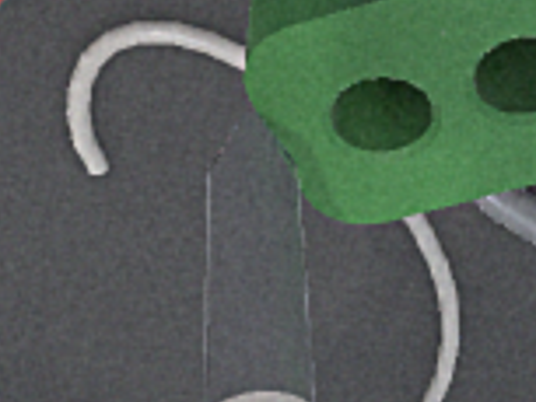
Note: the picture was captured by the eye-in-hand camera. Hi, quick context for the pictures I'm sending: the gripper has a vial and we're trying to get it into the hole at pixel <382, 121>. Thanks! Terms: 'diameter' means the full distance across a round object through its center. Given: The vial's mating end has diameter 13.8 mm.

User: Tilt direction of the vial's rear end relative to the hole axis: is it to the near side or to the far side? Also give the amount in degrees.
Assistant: 0°

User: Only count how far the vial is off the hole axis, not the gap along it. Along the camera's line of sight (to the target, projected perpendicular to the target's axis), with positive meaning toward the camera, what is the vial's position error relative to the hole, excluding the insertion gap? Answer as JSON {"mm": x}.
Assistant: {"mm": 2.4}

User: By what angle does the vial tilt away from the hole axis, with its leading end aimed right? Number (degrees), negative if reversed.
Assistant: -4

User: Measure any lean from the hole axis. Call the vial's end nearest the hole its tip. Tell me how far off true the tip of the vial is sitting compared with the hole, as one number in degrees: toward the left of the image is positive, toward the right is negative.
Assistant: 4°

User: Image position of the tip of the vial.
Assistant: (251, 119)

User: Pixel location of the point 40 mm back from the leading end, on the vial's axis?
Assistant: (257, 329)

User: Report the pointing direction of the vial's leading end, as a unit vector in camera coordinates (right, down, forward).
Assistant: [-0.11, -0.59, 0.80]

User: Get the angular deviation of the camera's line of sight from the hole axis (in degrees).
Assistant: 45°

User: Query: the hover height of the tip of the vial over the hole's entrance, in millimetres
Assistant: 1.8 mm

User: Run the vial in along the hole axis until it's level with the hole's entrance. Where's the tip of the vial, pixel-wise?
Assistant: (251, 111)

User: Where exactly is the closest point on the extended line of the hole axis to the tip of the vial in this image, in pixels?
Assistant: (382, 129)
